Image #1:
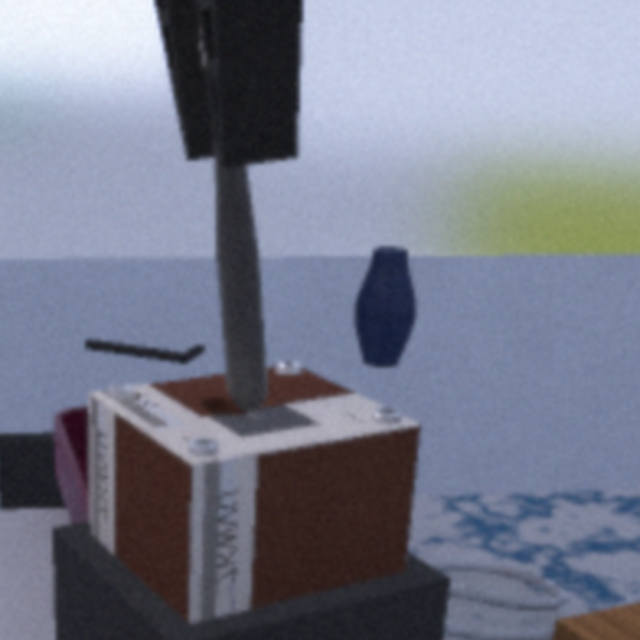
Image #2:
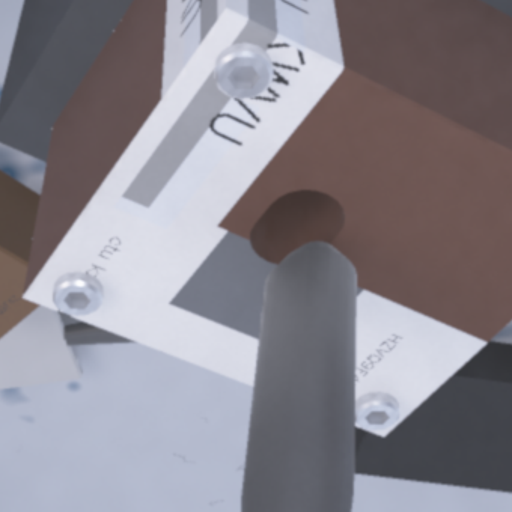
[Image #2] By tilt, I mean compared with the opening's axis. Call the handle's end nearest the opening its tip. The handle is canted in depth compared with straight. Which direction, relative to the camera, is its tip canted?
Away from the camera

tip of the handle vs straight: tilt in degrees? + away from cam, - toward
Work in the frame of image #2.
+4°

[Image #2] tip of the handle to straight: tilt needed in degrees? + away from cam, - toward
-4°

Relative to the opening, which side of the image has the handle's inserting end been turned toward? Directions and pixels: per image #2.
Right

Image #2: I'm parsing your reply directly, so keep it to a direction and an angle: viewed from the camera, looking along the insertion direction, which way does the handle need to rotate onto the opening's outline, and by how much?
counterclockwise 17°

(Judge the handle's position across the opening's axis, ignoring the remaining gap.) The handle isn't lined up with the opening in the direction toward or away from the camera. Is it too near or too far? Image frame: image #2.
Too far

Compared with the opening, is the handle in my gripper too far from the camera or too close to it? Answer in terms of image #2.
It's too far from the camera.

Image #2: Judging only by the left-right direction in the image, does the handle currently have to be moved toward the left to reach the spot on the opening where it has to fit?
Yes

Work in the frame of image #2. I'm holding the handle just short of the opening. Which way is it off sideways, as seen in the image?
Right.

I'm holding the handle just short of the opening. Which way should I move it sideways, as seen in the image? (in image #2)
Left.
